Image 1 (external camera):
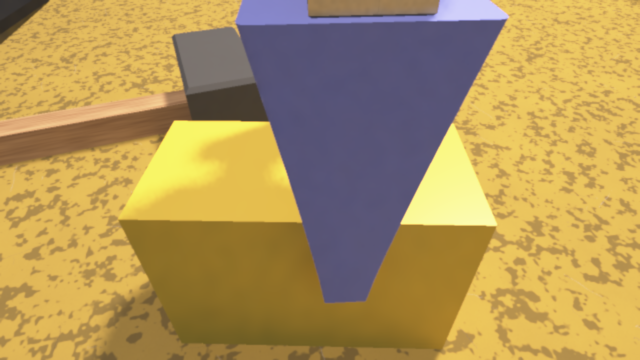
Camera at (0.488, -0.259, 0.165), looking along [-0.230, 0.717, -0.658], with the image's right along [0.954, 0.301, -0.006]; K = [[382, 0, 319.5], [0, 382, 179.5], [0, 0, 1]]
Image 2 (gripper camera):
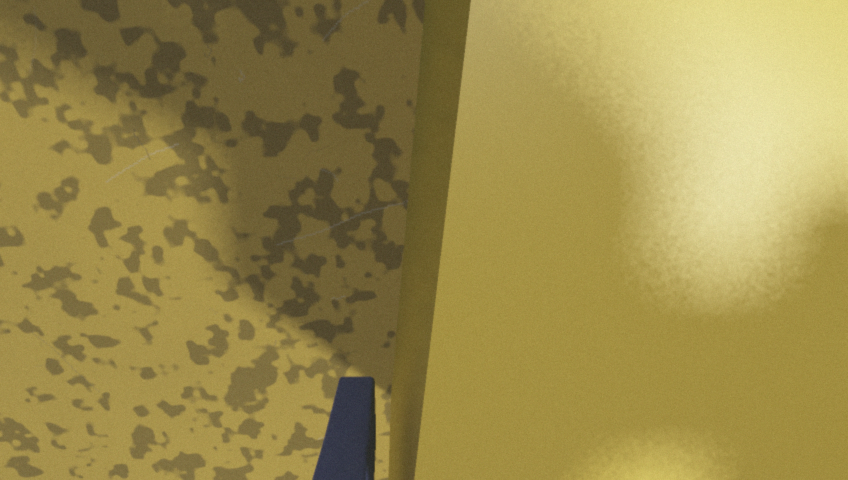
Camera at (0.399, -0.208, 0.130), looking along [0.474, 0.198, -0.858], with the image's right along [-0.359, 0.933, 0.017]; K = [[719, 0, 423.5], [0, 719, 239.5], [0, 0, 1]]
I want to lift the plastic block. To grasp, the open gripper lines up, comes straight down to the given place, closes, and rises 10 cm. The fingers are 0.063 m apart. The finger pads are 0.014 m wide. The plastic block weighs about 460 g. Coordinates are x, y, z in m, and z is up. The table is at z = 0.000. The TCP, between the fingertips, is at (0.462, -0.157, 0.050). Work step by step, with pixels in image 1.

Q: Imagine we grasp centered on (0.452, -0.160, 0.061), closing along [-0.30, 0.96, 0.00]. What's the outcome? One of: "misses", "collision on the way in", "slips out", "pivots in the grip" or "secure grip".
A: Open fingertips: (306, 271) and (310, 153)
Their height above the table: 0.061 m
Way in: clear.
The fingers overlap it by 0.019 m from their tips.
Width at the pads: 0.055 m
Once gripped, the pads press on it head-on.
Weight: about 460 g
Center of mass: (311, 238), 0.001 m horizontally from the middle of where it's gripped
The pads can hold that.
Answer: secure grip
